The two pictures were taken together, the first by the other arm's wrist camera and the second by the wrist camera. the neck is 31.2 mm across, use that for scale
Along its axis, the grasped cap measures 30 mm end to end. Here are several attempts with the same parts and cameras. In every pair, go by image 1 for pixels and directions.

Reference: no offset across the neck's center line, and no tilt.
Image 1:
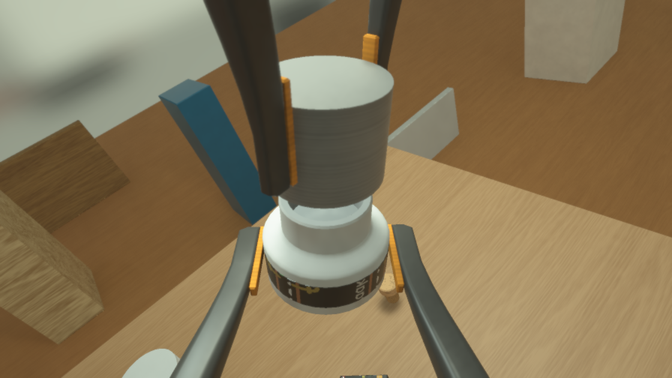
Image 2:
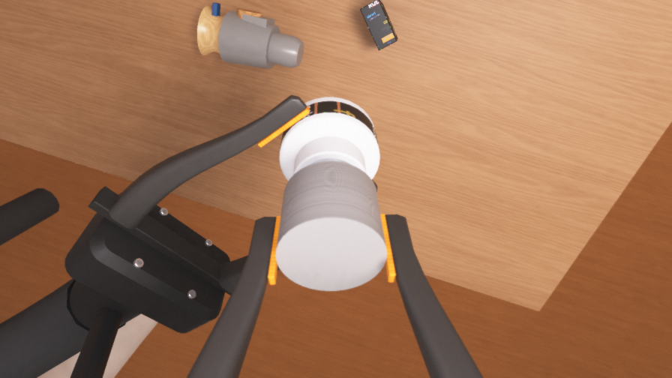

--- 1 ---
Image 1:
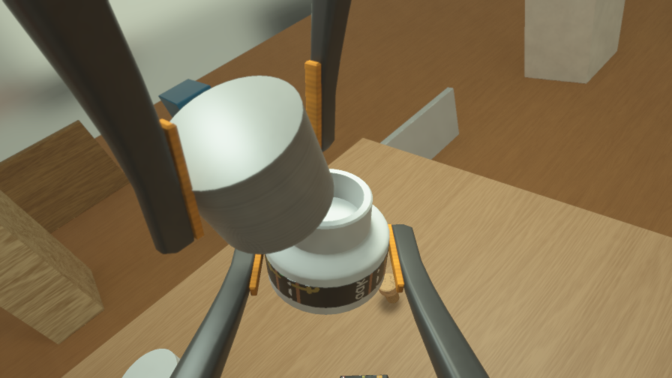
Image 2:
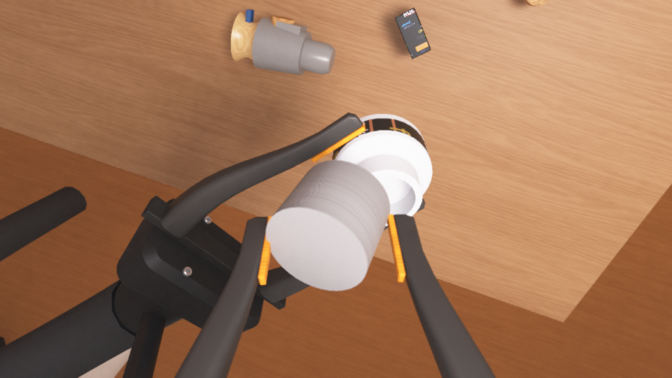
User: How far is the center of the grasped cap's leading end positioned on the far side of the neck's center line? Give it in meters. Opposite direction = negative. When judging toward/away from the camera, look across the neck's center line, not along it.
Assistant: -0.0085
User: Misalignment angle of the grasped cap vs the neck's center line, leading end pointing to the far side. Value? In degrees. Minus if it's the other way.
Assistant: 14

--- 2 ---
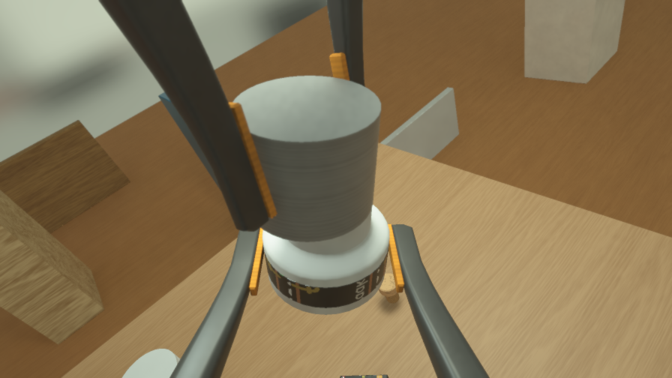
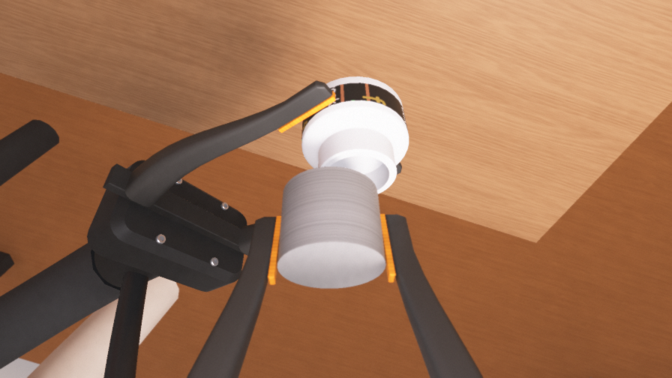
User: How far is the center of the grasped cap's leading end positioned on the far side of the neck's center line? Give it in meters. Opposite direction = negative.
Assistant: -0.0101
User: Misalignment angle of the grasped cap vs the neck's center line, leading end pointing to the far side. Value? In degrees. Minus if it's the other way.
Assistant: 0

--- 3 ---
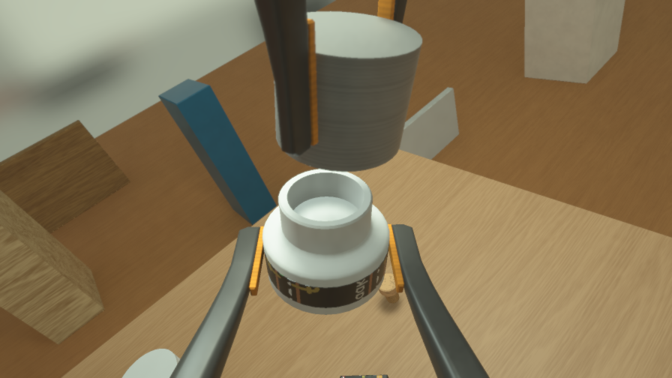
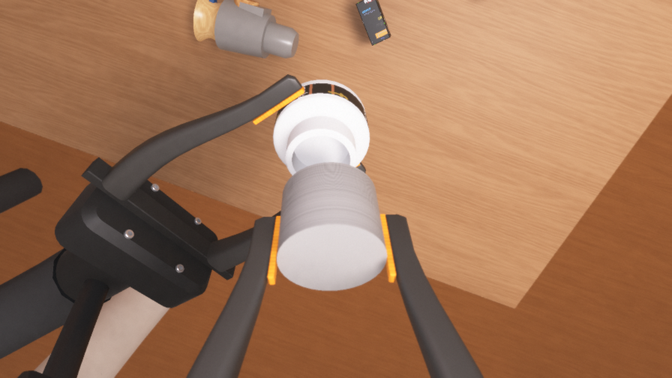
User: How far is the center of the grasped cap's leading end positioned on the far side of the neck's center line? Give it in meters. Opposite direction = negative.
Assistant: 0.0014
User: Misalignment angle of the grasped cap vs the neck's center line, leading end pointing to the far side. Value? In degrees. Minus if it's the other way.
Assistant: 1
